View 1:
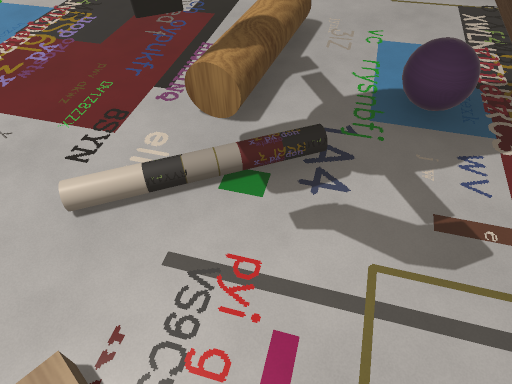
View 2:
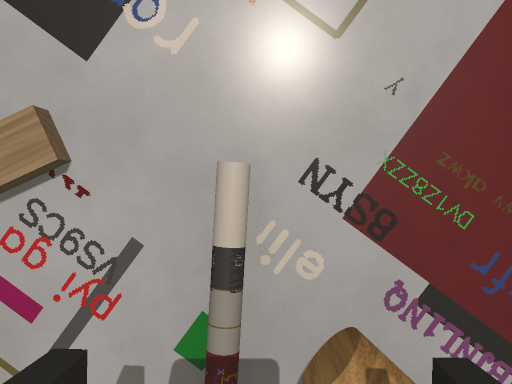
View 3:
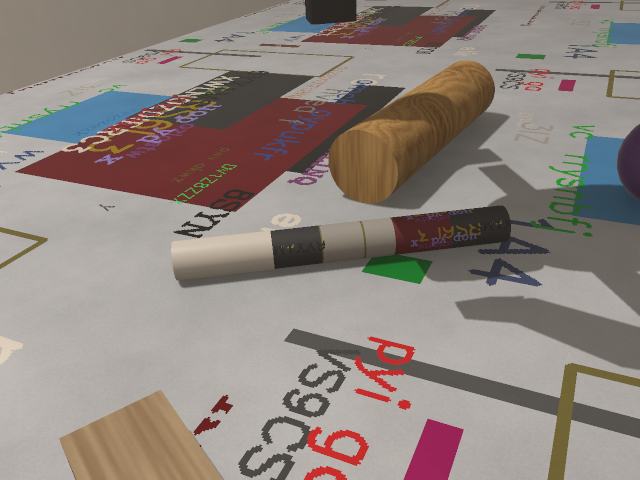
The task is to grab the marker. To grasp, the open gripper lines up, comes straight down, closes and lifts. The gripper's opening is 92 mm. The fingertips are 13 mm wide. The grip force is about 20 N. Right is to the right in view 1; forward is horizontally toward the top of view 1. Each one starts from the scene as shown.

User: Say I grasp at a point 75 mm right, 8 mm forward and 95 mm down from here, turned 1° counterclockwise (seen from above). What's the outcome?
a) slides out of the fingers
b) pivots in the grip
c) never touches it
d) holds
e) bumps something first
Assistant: d

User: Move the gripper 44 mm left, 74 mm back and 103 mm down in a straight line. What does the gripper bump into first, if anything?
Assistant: The wooden bar

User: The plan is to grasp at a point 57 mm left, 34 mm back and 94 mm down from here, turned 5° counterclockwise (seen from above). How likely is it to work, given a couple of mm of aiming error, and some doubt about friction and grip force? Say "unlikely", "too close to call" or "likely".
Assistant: too close to call
